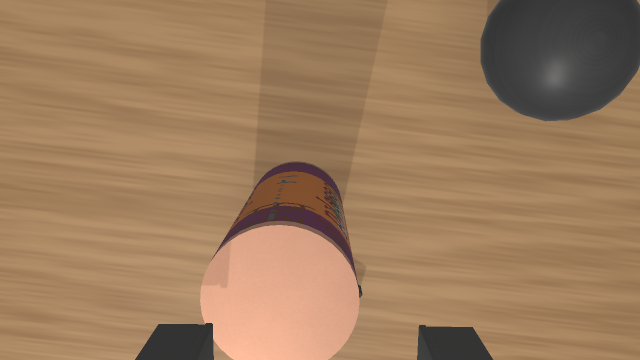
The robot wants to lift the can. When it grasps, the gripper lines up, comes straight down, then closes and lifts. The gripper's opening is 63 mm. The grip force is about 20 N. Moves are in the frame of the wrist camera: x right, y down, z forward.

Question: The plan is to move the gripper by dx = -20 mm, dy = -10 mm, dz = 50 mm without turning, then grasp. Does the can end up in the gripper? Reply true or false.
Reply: false
